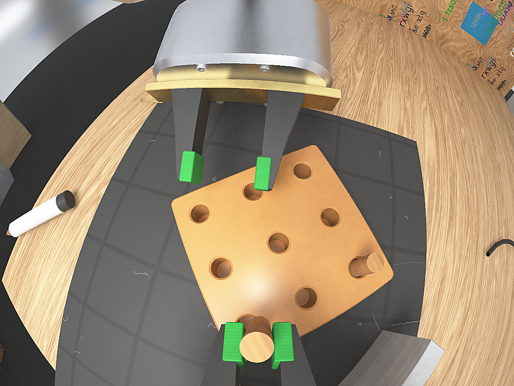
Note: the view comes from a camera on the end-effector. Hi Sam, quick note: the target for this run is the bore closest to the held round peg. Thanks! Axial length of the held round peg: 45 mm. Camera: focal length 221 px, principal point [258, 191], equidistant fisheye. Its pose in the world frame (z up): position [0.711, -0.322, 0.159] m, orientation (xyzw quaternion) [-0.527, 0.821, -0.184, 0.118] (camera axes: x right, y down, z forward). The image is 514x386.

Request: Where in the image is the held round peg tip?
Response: [259, 326]
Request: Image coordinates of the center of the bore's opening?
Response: [247, 326]
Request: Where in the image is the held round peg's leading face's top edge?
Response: [259, 316]
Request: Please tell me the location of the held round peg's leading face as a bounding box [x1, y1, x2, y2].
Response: [248, 316, 270, 336]
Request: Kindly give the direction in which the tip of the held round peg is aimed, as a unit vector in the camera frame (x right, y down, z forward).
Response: [0.03, 0.43, 0.90]
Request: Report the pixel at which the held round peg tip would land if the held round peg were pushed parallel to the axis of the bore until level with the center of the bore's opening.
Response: [259, 322]
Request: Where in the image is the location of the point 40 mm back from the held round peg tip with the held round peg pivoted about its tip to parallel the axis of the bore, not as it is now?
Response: [260, 344]
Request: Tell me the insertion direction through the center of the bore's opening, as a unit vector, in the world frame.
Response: [0.00, 0.00, -1.00]
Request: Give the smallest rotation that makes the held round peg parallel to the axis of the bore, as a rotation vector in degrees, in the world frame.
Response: [1, -1, 0]
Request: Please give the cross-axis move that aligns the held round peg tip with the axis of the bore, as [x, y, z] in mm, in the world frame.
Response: [1.1, 7.3, 0.0]
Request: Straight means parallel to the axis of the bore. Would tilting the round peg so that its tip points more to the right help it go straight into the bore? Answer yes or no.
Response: no
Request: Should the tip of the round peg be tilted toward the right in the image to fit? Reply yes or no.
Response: no
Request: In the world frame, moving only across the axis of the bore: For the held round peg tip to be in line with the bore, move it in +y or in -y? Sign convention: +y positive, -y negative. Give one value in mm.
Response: 7.3
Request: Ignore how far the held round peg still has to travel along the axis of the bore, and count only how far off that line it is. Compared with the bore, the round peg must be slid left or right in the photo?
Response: Left
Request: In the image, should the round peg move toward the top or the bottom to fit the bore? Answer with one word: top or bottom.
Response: bottom
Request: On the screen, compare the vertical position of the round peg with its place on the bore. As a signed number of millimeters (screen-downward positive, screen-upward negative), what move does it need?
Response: +2.1 mm
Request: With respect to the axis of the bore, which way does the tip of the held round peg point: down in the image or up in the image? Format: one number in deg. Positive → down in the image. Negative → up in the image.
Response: 0.0
